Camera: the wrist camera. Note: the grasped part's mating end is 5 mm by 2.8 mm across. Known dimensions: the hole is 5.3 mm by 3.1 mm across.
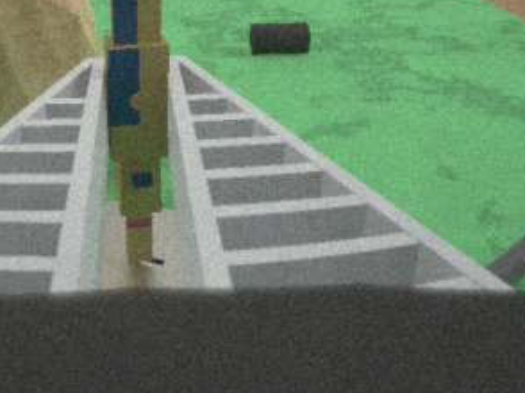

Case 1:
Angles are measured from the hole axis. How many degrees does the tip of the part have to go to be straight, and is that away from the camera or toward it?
4°, toward the camera
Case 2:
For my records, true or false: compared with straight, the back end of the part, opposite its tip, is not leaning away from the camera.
True
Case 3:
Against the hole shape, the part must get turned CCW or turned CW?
CW
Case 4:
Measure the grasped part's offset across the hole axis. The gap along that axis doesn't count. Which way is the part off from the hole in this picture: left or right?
left
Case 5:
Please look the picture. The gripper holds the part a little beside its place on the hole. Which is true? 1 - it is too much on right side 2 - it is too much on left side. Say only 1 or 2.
2
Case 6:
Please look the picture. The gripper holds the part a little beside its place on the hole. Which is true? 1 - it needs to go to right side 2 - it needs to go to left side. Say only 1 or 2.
1
